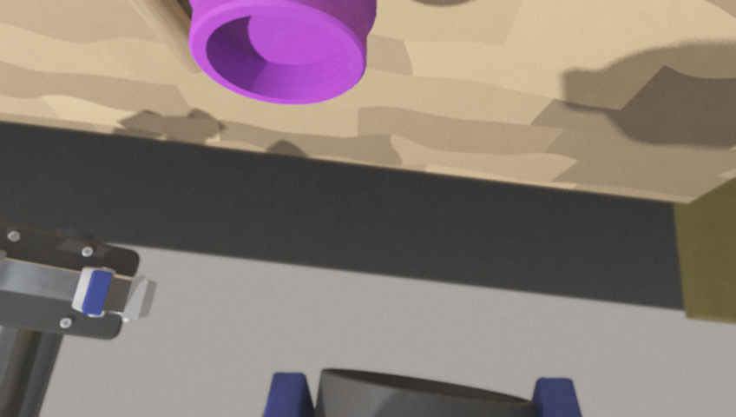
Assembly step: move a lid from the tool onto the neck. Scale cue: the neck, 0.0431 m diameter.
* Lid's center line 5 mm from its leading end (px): (423, 408)
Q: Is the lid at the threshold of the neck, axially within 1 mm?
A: No
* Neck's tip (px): (279, 62)
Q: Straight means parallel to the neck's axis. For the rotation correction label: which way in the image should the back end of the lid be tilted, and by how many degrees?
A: Right, 6.9°
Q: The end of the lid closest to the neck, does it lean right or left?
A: It leans right.
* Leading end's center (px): (425, 384)
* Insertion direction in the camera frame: [0.02, -0.95, 0.31]
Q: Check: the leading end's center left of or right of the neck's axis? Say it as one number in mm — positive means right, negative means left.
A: 36.5
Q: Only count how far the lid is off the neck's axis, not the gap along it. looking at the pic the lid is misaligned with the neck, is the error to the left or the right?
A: to the right
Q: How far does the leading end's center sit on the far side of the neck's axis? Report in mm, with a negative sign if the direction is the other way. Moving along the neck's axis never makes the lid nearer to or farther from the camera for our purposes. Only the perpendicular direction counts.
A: 9.1
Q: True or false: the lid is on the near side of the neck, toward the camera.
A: False
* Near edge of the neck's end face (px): (268, 5)
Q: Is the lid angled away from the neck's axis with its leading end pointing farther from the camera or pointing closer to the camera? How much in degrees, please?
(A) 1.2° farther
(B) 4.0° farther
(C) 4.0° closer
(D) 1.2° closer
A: C
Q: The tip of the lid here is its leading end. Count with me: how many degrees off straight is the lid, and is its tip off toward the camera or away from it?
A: 4.0 degrees, toward the camera.
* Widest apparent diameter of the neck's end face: 172 px
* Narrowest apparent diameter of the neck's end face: 96 px
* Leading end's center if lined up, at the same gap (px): (253, 381)
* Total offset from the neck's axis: 37.6 mm
